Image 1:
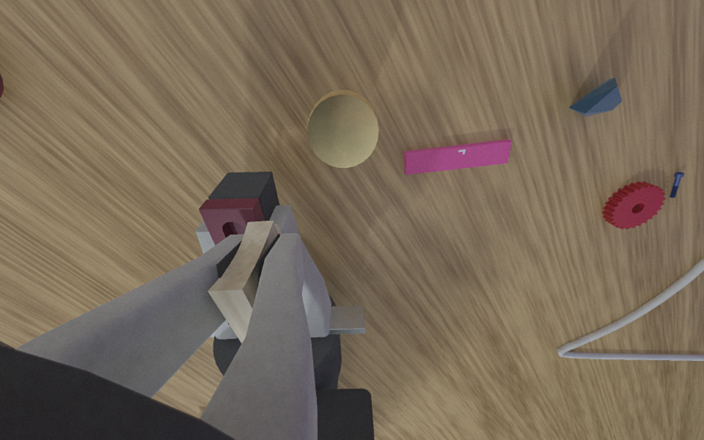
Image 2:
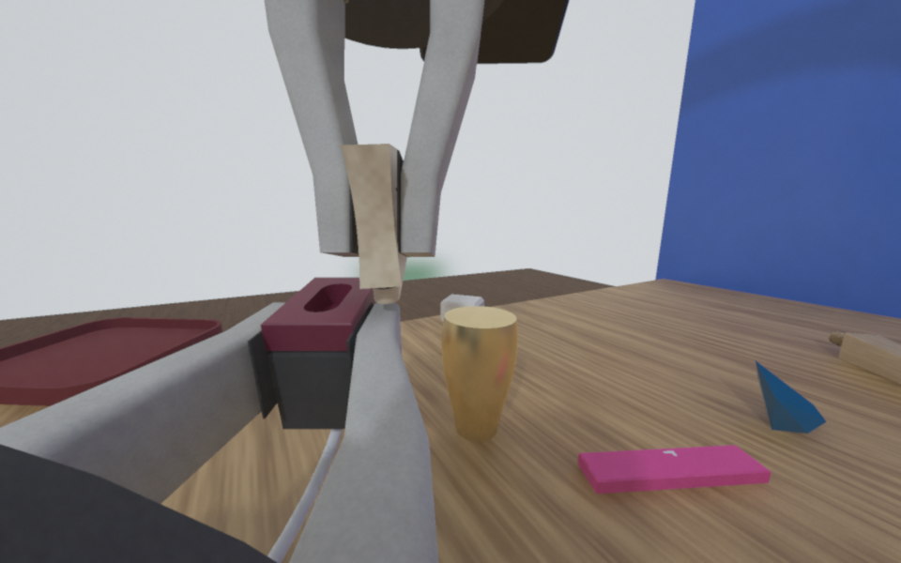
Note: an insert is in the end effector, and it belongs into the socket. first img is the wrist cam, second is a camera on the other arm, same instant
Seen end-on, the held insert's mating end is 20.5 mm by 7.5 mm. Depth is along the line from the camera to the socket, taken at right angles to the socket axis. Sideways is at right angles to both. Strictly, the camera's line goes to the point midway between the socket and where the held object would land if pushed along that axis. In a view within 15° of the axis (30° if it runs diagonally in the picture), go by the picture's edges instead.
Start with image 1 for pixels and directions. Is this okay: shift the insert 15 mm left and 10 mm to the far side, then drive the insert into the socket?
No. Swing the insert's back end 2 degrees right, pivoting on its tip. Twist it 4 degrees clockwise, as seen from its back end. Then make that move, and slide it straight in.

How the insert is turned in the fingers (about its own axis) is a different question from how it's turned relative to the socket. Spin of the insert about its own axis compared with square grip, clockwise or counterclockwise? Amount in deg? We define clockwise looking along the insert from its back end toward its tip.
Counterclockwise, 4 degrees

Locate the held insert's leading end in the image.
(275, 239)

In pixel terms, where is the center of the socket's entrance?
(237, 241)

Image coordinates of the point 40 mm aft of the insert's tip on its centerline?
(245, 315)

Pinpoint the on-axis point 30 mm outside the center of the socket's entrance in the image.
(211, 293)

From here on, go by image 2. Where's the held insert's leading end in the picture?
(389, 292)

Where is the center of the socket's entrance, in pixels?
(329, 296)

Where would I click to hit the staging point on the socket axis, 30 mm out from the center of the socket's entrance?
(316, 197)

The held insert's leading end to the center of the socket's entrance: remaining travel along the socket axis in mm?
1 mm

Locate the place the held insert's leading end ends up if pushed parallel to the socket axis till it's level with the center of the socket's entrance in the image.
(389, 294)

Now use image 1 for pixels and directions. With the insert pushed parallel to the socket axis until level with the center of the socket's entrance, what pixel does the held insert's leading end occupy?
(276, 238)
